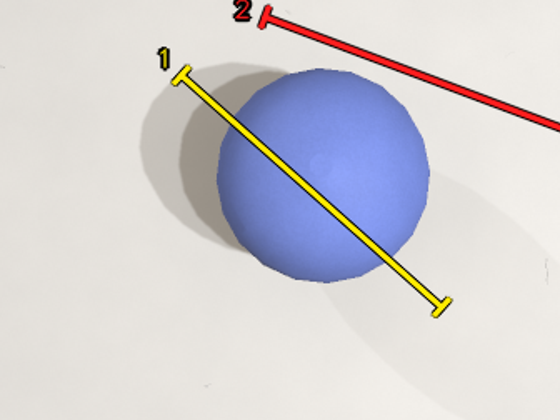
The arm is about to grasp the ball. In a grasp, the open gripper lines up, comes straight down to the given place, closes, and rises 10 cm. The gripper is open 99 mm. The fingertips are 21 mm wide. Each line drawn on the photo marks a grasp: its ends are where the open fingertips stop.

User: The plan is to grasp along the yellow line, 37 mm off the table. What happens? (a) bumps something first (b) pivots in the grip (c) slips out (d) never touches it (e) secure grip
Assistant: e
